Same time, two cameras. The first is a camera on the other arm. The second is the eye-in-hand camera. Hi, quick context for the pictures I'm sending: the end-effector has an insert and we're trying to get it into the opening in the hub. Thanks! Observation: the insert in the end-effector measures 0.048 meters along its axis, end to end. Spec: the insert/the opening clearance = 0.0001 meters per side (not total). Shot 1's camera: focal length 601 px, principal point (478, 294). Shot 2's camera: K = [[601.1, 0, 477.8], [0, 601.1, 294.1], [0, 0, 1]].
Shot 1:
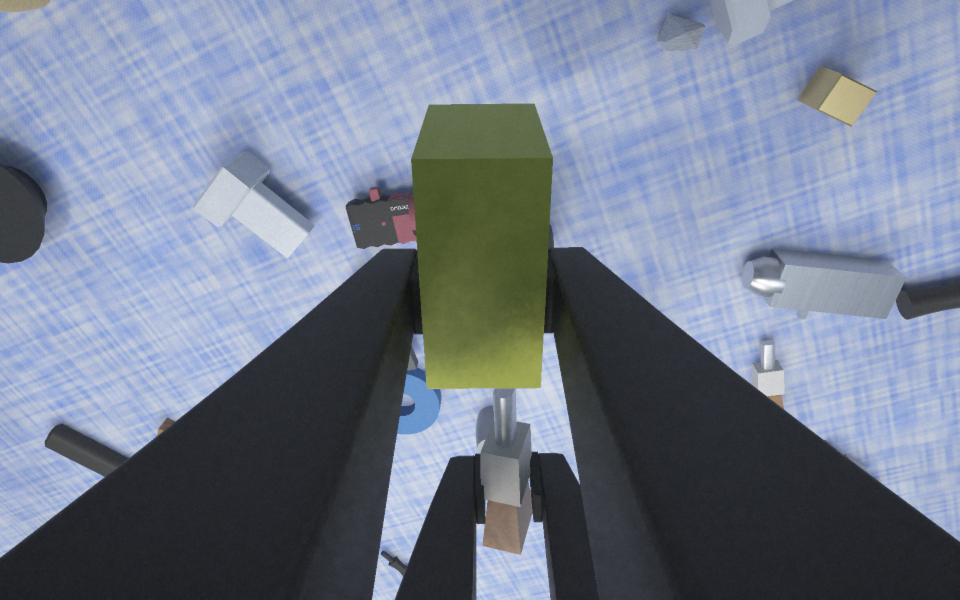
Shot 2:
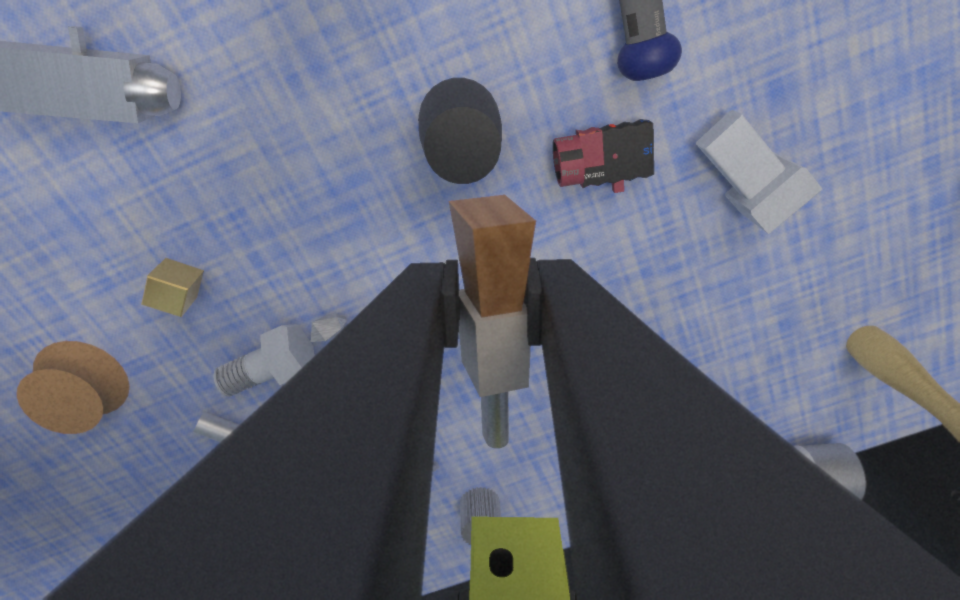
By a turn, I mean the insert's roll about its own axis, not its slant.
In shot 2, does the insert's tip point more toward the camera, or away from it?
Away
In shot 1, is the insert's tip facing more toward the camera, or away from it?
Toward
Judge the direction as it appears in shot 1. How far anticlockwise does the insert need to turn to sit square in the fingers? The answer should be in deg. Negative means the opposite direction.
+17
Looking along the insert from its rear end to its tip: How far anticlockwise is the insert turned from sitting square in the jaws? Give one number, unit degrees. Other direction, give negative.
+17
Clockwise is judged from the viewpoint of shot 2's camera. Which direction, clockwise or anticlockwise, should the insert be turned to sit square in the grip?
Clockwise
